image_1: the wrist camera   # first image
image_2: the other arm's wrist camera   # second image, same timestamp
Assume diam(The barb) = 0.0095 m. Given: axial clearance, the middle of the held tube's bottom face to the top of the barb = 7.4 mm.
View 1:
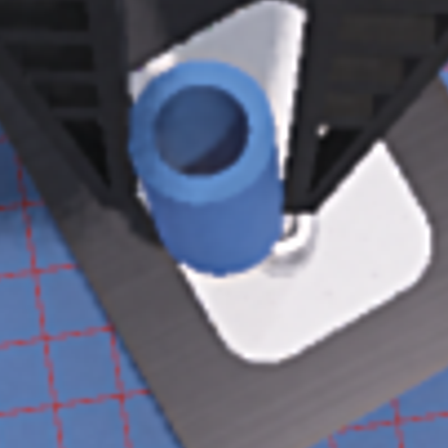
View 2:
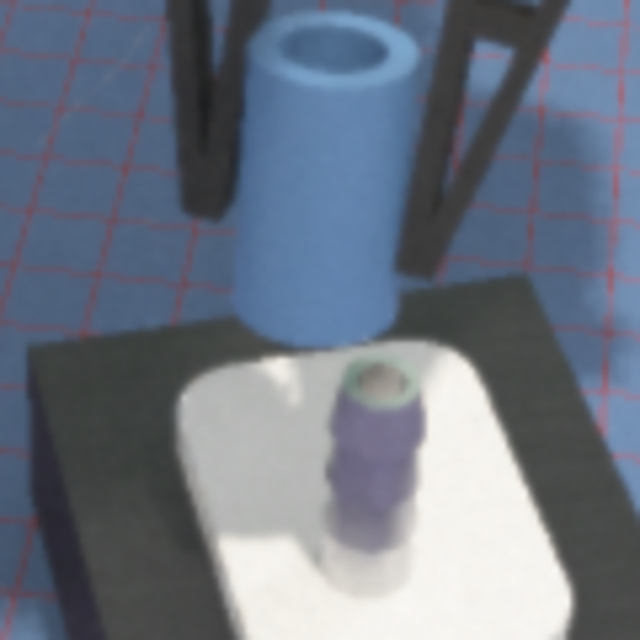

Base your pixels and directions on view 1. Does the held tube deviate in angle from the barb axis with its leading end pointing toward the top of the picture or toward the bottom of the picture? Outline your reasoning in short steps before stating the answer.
Leading end at [221, 214]
20 mm back along its center line: [206, 153]
If it were straight, that would be at [213, 191]
The difference has a component of 38.1 px toward the top of the picture
At about 9.67 px/mm, that's 38.1 / 9.67 = 3.9 mm
Its top leans asin(3.9 / 20) = 11° that way, so its leading end points toward the bottom of the picture
Final answer: down

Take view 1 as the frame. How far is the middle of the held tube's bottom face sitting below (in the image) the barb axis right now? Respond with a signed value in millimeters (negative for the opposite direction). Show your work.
Leading end at [221, 214], barb at [280, 221]
Gap along the axis ≈ 7.4 mm
Pushed straight on, it lands at [224, 222]
Its miss has a component of 0.2 px toward the bottom of the picture
Scale that way ≈ 8.34 px/mm
Offset = 0.2 / 8.34 = 0.0 mm
Final answer: 0.0
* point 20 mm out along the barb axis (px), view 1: [280, 200]
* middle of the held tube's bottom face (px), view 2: [314, 306]
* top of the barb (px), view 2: [381, 381]
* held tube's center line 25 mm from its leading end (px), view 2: [332, 63]
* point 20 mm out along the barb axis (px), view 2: [395, 218]
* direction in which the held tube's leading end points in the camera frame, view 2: [-0.08, 0.91, 0.41]
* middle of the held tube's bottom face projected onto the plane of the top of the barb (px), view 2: [310, 365]
